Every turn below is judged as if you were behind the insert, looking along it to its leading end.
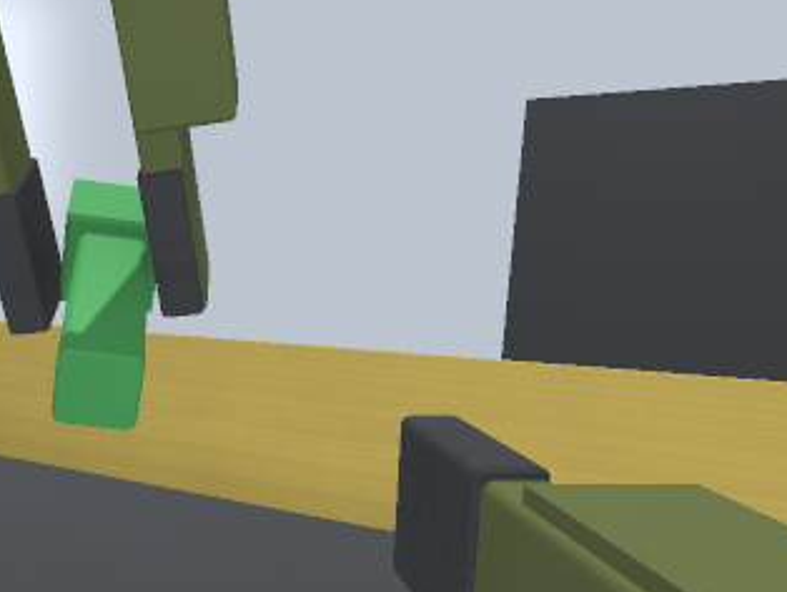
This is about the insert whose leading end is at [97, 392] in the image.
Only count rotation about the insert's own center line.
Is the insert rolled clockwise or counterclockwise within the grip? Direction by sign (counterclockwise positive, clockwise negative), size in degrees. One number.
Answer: 18
